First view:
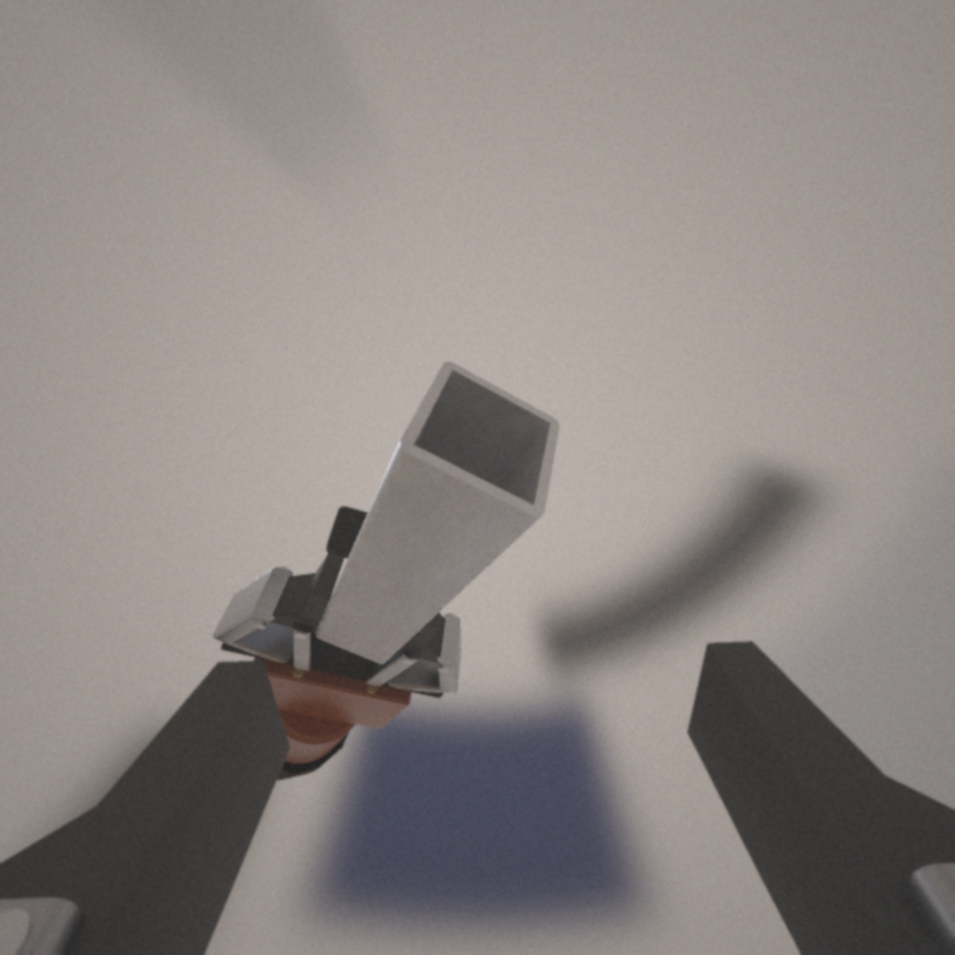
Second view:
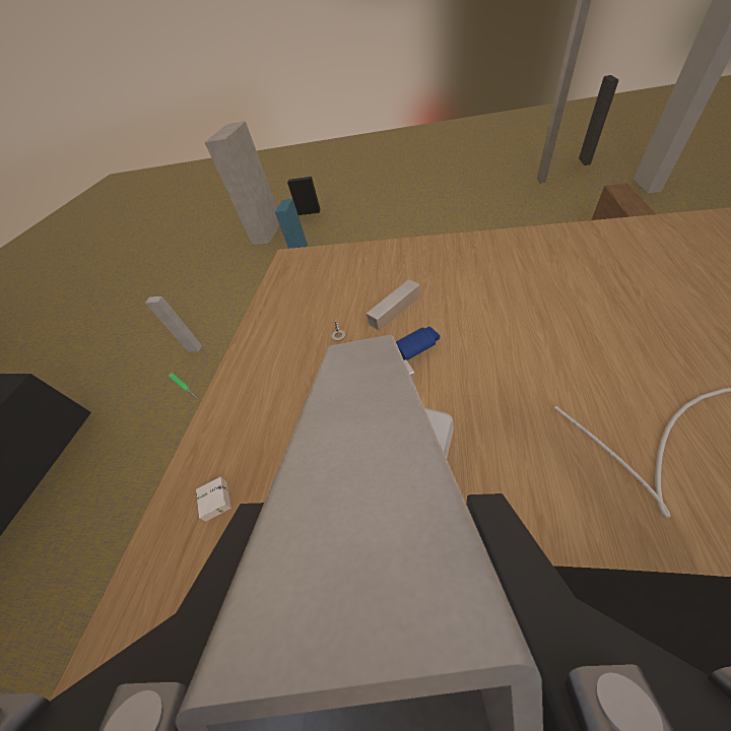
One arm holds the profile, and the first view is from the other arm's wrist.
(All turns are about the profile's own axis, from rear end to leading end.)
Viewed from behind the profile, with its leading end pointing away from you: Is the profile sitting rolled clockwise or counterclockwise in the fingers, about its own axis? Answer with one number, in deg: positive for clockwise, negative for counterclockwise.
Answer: -8
